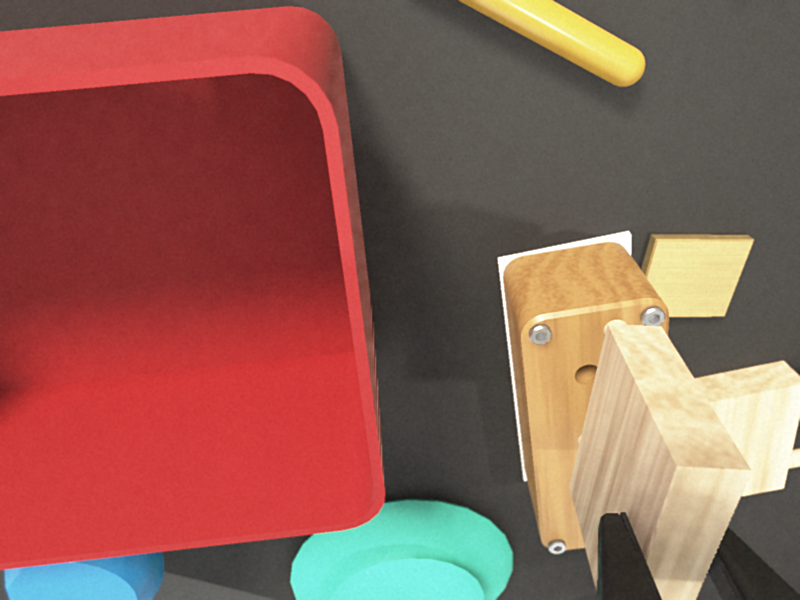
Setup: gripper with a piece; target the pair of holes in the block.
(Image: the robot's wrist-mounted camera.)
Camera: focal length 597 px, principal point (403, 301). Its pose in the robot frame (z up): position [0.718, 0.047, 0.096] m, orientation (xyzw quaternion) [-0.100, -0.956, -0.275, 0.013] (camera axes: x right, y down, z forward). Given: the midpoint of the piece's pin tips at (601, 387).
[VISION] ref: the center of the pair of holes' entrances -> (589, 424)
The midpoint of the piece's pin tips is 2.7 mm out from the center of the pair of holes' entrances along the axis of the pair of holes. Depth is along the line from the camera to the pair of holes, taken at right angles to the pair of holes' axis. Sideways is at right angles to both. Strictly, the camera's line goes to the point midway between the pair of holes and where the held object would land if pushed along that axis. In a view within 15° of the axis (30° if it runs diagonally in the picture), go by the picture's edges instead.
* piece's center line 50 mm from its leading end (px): (653, 518)
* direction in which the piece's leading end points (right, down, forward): [0.04, -0.49, 0.87]
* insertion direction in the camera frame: [-0.01, -0.54, 0.84]
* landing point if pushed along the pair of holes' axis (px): (598, 381)
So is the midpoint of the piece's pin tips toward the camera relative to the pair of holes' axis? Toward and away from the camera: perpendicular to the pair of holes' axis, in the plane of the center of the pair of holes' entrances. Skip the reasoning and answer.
yes
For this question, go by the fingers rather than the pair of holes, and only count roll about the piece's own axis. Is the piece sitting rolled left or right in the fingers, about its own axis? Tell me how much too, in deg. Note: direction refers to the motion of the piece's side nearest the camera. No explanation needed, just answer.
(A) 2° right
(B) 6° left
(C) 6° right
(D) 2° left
A
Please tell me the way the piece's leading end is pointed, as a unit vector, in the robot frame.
[-0.11, 0.06, -0.99]
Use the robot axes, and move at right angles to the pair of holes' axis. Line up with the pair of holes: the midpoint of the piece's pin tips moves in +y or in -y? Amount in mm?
+y, 17.7 mm
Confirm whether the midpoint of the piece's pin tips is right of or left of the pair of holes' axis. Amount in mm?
right, 7.7 mm
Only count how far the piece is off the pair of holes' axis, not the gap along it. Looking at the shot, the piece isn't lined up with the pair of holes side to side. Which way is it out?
Right
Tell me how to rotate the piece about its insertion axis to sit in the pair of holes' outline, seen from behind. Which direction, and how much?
Counterclockwise, 12 degrees
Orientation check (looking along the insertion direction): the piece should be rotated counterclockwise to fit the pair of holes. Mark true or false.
True
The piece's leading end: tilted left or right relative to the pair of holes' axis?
right
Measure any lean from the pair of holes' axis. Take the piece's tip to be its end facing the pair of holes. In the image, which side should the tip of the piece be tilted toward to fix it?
Left
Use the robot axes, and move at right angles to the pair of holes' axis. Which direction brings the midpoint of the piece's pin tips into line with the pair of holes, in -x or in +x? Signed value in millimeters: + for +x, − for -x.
3.2
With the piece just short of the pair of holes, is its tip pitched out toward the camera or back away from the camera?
Back away from the camera
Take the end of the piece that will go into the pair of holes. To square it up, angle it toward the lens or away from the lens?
Toward the lens
